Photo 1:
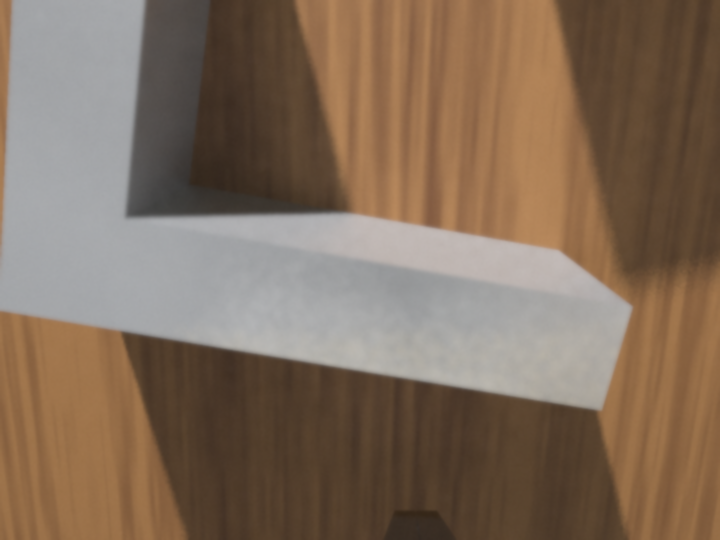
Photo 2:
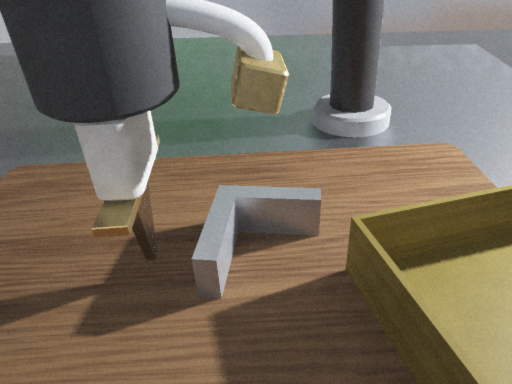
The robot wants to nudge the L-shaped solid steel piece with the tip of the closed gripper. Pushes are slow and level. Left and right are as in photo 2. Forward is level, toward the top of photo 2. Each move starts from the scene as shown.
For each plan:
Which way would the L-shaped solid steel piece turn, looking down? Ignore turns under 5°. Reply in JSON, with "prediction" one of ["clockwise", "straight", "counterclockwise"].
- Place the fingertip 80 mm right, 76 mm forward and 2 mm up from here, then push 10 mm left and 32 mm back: {"prediction": "straight"}
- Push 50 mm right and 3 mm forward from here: {"prediction": "counterclockwise"}
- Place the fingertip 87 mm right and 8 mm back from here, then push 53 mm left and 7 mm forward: {"prediction": "clockwise"}
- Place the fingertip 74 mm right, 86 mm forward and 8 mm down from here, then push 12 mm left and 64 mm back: {"prediction": "straight"}
